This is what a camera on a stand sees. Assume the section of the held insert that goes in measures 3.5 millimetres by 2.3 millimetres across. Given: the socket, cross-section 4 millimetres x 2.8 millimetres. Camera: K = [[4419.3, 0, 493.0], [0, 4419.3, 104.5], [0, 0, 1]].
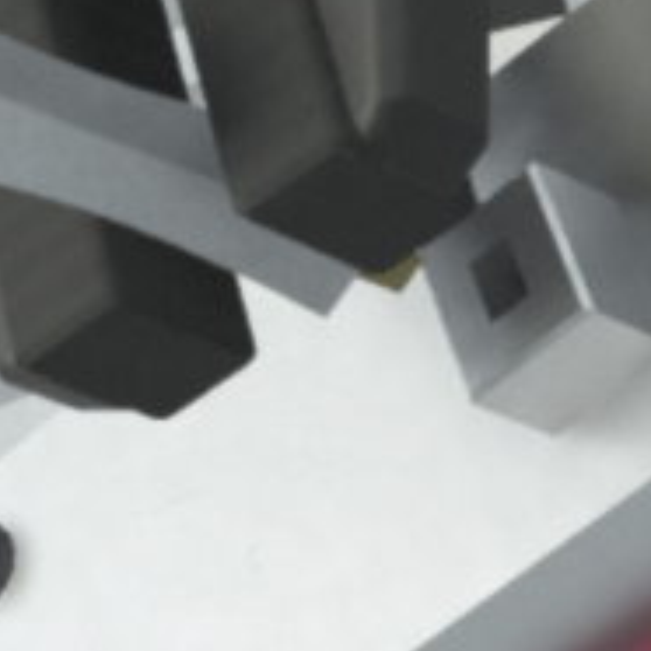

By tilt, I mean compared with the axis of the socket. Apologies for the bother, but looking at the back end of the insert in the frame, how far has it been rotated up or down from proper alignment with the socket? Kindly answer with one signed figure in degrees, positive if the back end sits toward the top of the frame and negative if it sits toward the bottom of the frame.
-2°
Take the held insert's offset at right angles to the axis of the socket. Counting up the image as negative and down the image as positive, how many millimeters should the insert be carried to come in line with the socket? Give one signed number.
-1 mm
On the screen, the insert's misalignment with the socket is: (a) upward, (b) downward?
(b) downward
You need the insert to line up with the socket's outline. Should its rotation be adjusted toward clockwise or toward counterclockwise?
It should be adjusted toward clockwise.
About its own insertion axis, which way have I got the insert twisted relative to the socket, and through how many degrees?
Counterclockwise, through 19 degrees.
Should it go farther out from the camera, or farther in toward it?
Farther out from the camera, 2 mm.
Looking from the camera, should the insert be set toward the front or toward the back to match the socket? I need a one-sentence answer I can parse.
It should be set toward the back.
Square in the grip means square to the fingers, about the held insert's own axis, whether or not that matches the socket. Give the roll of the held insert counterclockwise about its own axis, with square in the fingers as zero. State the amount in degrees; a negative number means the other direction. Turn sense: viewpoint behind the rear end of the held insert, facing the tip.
+23
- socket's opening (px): (498, 279)
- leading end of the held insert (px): (396, 257)
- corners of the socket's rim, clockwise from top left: (468, 264), (505, 235), (529, 295), (491, 324)
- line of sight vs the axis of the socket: 42°
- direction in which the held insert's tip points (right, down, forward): [0.62, 0.27, 0.74]
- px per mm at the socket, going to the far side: 14.0
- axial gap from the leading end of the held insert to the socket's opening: 10 mm
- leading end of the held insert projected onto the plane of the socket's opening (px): (511, 307)
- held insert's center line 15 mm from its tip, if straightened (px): (204, 174)
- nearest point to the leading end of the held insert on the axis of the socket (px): (383, 229)
